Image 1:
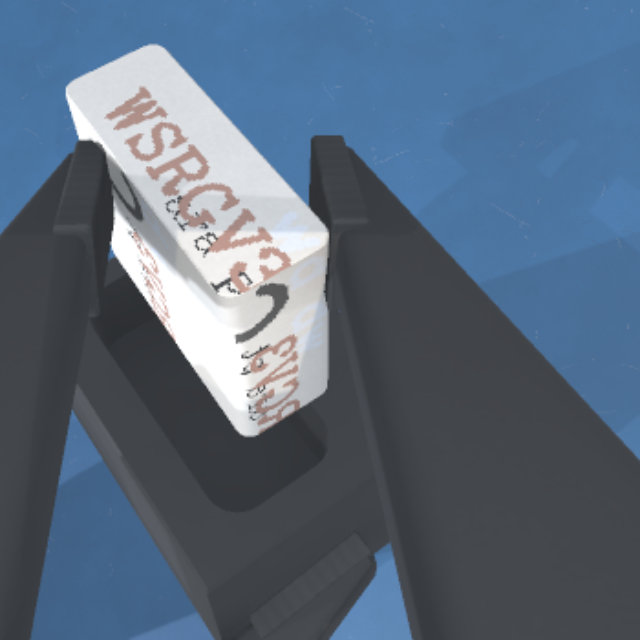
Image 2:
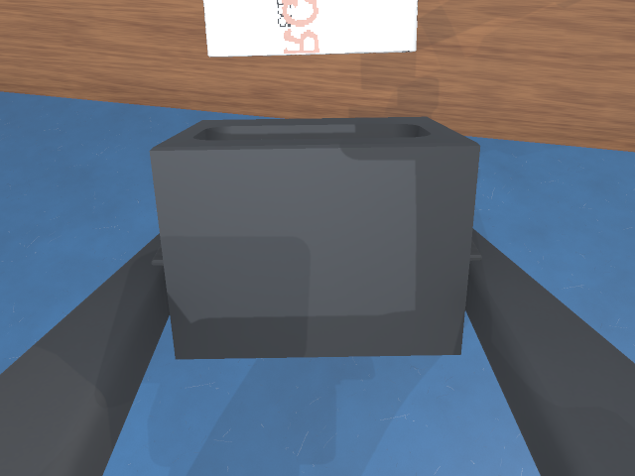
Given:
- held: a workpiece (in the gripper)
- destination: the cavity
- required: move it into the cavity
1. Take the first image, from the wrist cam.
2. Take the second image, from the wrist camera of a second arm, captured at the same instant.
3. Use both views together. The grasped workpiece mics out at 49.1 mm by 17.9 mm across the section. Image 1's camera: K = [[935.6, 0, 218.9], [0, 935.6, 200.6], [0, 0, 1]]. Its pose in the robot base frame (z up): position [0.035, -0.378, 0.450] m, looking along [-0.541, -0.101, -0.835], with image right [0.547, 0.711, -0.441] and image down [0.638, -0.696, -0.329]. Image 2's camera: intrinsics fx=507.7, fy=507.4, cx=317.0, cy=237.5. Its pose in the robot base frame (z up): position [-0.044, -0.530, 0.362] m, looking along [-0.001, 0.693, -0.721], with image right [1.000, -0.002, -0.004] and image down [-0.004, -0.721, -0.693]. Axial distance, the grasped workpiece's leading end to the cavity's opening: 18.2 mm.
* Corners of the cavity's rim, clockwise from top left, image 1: (75, 303), (179, 242), (344, 446), (228, 527)
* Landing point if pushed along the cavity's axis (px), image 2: (313, 128)
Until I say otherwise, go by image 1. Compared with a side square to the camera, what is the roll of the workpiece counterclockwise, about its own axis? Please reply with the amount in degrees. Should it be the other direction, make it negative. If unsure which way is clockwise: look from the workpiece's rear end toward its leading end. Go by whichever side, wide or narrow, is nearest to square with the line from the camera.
+23
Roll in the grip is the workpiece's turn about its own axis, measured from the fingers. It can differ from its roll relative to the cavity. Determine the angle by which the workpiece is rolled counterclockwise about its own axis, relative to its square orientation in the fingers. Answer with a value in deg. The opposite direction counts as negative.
+31
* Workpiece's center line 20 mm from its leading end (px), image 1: (202, 247)
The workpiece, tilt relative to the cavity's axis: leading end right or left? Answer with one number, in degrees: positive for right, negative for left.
0
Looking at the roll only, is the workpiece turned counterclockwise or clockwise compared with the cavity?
Clockwise
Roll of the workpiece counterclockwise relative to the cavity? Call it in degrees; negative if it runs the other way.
-2
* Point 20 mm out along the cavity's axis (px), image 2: (310, 46)
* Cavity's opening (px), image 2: (312, 131)
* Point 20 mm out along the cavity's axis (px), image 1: (190, 317)
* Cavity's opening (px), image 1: (201, 370)
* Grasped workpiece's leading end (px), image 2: (312, 54)
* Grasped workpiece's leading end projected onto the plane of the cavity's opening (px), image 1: (221, 359)
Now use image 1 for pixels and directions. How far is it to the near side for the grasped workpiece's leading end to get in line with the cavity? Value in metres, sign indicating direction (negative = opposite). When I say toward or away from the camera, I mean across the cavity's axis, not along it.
+0.001
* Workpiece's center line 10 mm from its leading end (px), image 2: (311, 10)
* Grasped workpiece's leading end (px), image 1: (213, 311)
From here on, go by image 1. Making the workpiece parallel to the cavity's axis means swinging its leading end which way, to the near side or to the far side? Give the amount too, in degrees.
1° to the far side
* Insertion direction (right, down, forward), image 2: [0.01, 0.94, 0.33]
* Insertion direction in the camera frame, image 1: [0.08, 0.61, 0.79]
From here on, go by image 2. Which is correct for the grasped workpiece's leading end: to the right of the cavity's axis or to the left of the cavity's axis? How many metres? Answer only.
0.000 m
